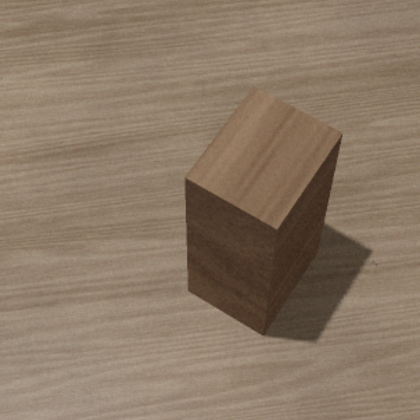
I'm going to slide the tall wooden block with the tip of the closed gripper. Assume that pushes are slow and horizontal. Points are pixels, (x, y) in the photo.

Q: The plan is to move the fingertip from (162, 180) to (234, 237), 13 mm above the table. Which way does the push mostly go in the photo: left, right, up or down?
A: right

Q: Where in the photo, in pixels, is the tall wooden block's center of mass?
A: (258, 218)

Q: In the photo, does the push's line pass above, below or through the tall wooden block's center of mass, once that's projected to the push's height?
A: Through it

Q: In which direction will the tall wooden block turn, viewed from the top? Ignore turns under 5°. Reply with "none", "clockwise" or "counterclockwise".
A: none
